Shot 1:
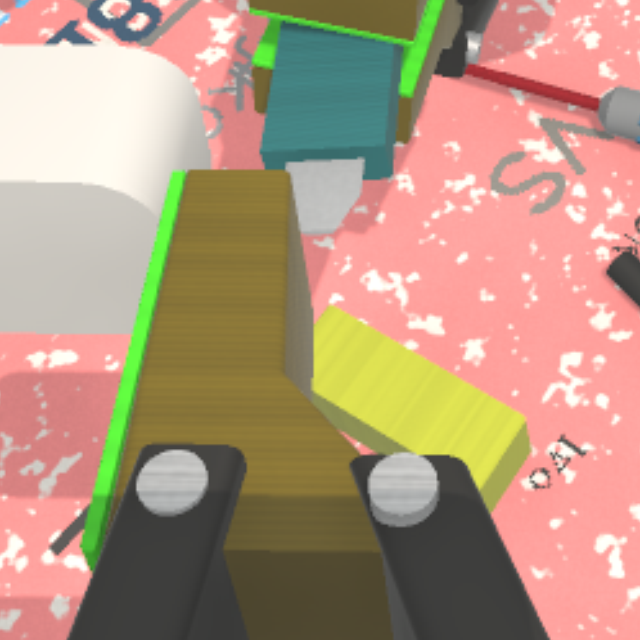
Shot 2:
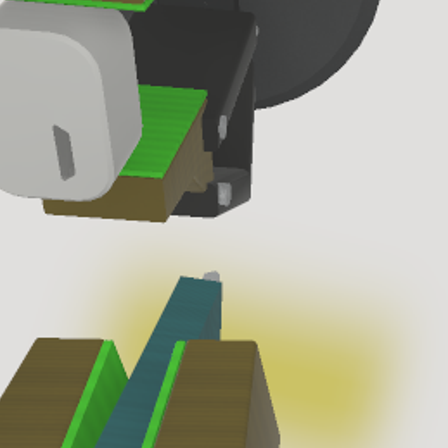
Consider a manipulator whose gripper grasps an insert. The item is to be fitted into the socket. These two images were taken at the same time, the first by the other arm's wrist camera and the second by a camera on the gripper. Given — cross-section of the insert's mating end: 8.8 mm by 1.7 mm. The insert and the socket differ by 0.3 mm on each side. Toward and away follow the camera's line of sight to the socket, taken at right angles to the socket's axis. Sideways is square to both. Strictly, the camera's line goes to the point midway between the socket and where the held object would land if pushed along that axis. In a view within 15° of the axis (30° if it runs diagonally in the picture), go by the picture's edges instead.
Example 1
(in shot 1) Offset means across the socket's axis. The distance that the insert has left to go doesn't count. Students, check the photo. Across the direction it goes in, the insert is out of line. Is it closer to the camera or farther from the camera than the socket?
Farther
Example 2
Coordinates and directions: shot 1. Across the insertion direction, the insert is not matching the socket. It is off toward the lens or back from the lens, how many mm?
Back from the lens, 18.3 mm.
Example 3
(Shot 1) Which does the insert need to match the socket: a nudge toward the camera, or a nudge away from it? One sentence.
It needs a nudge toward the camera.
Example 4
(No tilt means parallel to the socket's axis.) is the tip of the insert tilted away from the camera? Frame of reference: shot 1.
yes
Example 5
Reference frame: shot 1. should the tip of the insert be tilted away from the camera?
no
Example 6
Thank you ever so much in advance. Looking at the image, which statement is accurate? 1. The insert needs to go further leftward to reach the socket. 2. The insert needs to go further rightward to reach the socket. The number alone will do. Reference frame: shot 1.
1
